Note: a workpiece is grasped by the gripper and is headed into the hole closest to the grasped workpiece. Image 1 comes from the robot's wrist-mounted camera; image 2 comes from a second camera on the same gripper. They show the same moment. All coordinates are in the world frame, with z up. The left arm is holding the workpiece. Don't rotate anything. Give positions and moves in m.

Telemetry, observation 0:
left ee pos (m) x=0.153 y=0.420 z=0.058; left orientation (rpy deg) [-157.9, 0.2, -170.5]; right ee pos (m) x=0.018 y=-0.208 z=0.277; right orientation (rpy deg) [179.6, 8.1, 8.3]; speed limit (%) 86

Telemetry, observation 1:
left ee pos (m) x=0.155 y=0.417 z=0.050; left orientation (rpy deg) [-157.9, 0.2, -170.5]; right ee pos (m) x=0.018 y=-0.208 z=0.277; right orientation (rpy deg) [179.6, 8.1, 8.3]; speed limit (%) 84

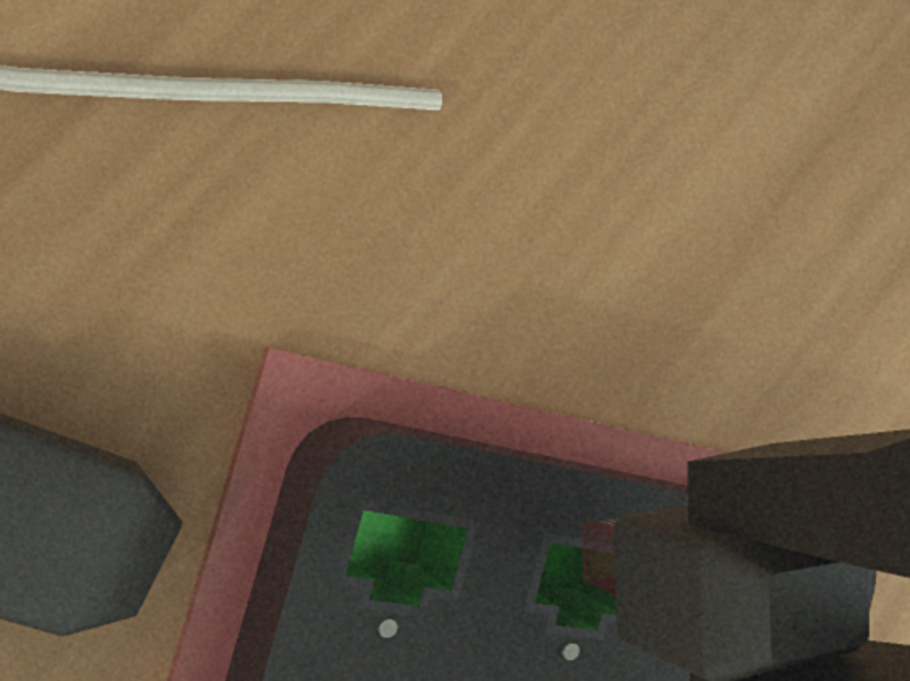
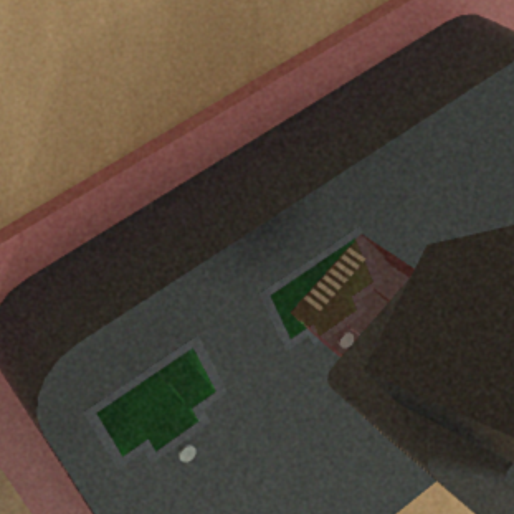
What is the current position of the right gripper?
x=0.018 y=-0.208 z=0.277
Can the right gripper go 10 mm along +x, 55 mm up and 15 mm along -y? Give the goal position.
x=0.028 y=-0.223 z=0.332
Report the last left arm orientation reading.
[-157.9, 0.2, -170.5]
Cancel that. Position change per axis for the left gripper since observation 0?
x=0.002 y=-0.003 z=-0.008
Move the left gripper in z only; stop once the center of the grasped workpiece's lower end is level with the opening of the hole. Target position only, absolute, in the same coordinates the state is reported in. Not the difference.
x=0.155 y=0.417 z=0.041
